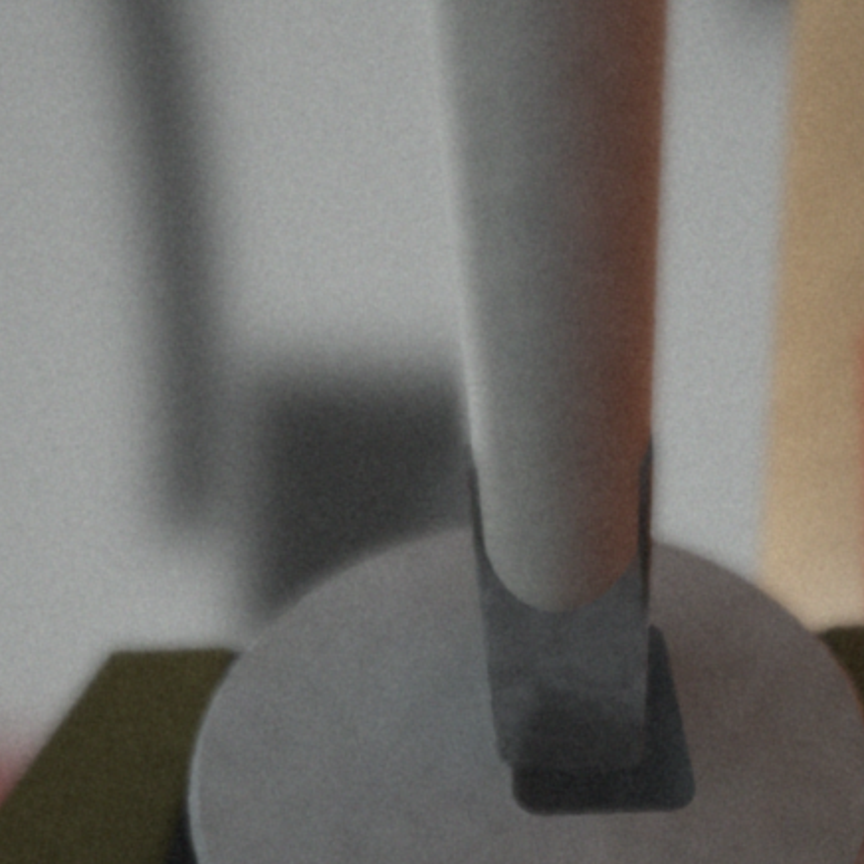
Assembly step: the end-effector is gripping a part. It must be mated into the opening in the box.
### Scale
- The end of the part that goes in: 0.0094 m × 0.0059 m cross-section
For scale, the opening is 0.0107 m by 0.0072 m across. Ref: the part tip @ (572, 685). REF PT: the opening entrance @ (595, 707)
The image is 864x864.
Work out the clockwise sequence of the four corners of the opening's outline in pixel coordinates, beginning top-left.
(510, 625), (661, 620), (700, 810), (512, 816)
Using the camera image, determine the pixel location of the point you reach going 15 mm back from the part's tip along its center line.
(561, 373)
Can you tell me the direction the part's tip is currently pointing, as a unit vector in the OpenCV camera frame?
[0.06, 0.78, 0.62]
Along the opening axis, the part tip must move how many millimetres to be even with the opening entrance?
0 mm
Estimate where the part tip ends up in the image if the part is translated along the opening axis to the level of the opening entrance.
(572, 689)
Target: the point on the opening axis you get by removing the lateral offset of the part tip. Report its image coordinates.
(595, 704)
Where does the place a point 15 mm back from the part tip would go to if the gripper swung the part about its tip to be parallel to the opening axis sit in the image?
(574, 372)
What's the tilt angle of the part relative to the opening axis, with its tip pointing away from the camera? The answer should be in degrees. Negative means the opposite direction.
0
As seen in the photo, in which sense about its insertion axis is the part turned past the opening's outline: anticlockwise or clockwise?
clockwise
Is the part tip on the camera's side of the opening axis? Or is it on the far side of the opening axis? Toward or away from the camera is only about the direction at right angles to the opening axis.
far side
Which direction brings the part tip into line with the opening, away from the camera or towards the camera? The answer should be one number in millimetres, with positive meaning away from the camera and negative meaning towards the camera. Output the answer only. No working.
-1
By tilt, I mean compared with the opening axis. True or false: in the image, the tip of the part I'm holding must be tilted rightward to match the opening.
False
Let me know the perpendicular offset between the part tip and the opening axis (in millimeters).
1
